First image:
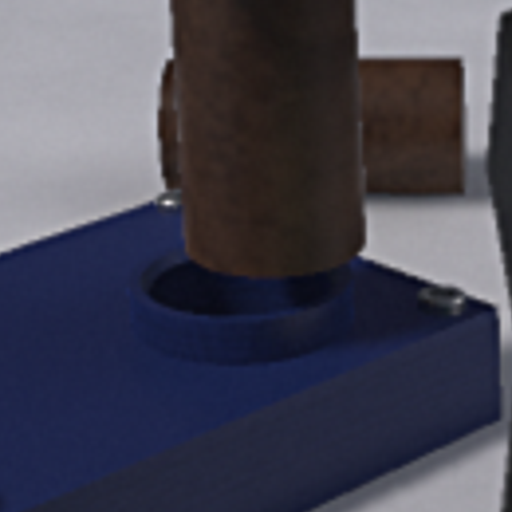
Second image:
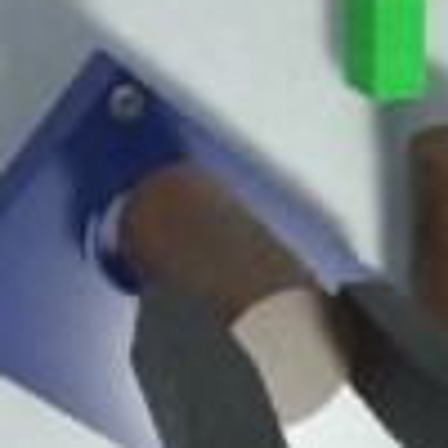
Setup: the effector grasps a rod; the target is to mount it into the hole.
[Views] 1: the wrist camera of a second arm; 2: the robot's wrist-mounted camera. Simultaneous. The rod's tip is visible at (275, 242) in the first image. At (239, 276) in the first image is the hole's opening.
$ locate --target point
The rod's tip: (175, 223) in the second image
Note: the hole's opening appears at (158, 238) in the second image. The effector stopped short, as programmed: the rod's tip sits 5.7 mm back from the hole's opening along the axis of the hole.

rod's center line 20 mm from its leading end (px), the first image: (267, 102)
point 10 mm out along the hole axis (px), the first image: (235, 208)
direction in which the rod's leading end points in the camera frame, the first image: [0.07, 0.98, 0.21]
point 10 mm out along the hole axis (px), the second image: (174, 258)
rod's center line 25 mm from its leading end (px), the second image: (220, 278)
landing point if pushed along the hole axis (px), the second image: (166, 212)
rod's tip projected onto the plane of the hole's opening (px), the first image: (277, 281)
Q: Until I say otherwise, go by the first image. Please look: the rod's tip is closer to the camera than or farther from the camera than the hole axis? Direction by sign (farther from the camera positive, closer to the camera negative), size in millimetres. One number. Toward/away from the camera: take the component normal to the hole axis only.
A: -2
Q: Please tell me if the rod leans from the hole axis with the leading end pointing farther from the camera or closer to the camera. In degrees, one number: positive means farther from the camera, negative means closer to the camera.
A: 0
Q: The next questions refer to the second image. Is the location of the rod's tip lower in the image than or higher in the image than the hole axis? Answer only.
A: higher
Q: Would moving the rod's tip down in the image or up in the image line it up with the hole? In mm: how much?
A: 6 mm down
